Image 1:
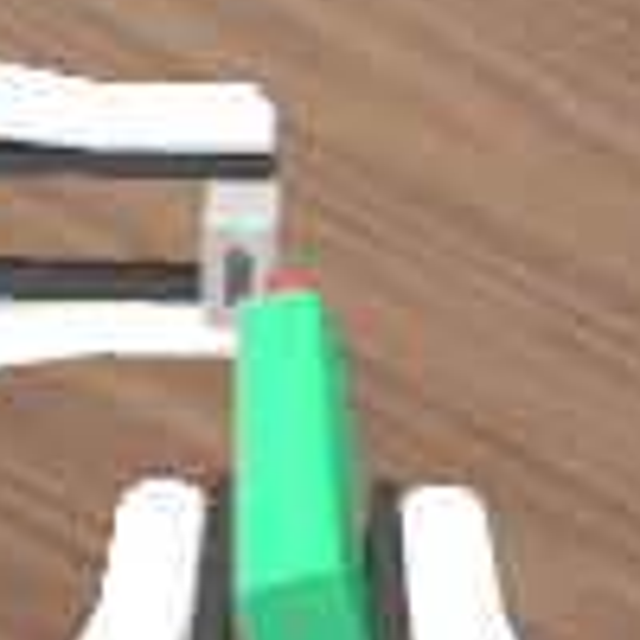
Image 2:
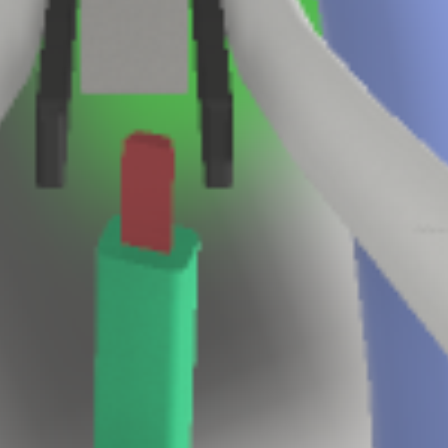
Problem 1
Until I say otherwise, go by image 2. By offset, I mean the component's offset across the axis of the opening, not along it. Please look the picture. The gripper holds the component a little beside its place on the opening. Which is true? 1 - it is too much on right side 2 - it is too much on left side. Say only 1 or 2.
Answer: 1
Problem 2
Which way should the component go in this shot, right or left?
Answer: It should go left.
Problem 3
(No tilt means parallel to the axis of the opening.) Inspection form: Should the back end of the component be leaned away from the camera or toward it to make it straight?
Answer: The back end should be leaned 2° toward the camera.
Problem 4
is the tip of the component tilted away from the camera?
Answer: no
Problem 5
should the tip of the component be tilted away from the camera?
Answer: yes
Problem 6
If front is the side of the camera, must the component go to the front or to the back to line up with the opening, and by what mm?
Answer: To the front, 5 mm.
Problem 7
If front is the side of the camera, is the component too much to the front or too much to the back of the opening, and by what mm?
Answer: Too much to the back, 5 mm.
